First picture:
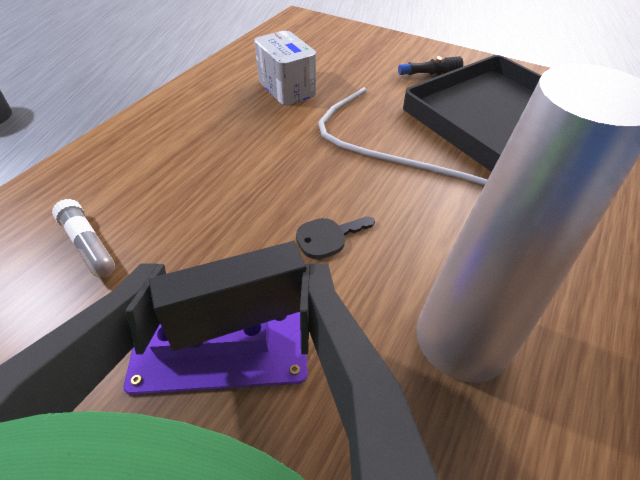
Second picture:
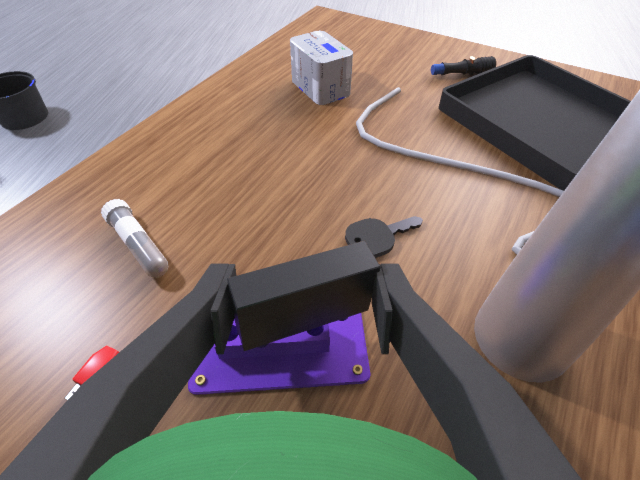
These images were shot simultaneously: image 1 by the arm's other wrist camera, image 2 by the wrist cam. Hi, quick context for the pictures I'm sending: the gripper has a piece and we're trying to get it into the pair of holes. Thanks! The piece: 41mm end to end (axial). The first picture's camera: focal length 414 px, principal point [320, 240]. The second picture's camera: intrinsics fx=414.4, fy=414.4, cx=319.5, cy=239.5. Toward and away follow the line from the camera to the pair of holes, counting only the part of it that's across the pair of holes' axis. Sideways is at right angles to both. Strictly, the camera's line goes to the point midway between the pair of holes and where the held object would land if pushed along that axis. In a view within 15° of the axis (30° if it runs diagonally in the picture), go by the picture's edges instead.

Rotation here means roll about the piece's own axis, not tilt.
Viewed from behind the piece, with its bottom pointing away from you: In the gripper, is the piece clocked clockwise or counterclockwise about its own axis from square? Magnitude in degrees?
counterclockwise, 22°
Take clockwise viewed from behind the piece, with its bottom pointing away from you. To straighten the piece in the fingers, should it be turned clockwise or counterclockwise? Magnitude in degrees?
clockwise, 22°
